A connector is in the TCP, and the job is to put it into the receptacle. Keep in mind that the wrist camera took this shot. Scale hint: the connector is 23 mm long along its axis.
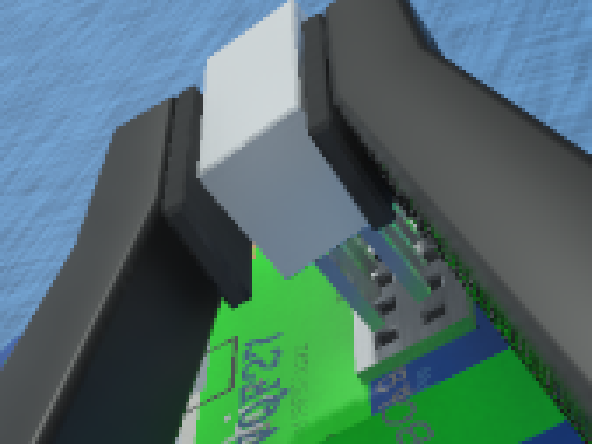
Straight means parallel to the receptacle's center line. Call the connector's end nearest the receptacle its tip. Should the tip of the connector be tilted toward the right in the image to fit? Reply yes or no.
no
